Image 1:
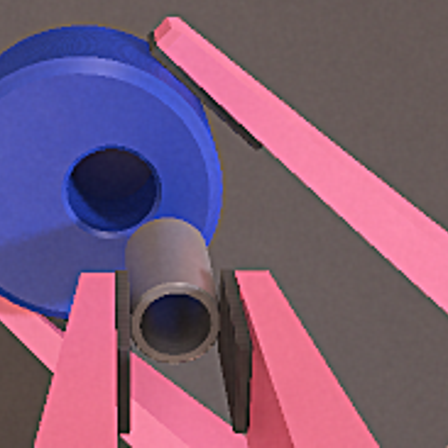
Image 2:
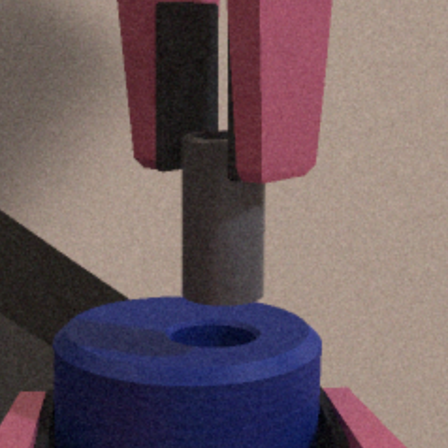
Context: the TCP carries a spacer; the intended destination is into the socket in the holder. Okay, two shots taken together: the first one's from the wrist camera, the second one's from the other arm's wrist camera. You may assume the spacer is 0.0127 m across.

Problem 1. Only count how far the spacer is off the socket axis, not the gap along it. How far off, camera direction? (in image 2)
10.9 mm too close to the camera.
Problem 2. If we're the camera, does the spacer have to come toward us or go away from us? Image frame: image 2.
away from us
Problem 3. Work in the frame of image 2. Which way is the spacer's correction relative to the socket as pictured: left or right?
Left
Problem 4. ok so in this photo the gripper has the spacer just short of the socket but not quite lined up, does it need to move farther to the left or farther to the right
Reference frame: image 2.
farther to the left
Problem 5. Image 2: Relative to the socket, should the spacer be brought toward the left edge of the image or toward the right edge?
It should be brought toward the left edge.
